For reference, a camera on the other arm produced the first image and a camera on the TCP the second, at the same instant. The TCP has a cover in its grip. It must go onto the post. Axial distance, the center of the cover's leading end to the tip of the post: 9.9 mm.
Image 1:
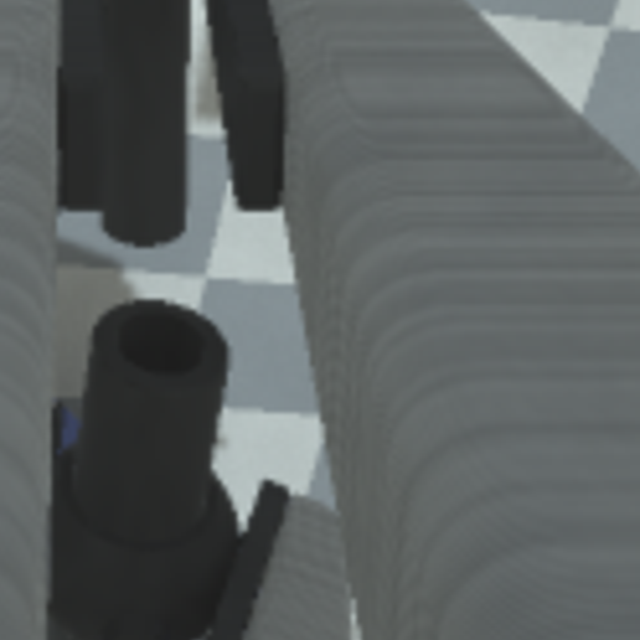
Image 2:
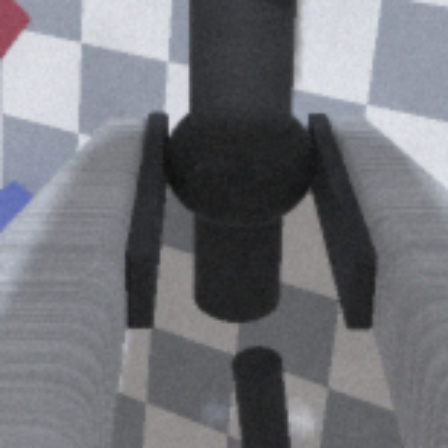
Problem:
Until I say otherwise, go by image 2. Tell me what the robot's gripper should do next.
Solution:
Tilt the cover's back end 6.9 deg left, pivoting on its leading end. Move the cover 2 mm right. Then guide it straight on.
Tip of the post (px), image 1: (143, 221)
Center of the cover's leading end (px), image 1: (161, 342)
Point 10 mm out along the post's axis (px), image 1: (142, 338)
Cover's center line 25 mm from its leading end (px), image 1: (121, 603)
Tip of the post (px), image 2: (256, 363)
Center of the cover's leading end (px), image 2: (236, 297)
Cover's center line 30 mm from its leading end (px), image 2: (241, 66)
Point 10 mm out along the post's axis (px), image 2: (249, 295)
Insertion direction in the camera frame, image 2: [0.11, 0.94, 0.32]
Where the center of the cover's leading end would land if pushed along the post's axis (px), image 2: (244, 364)
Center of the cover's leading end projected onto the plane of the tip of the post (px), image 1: (162, 226)
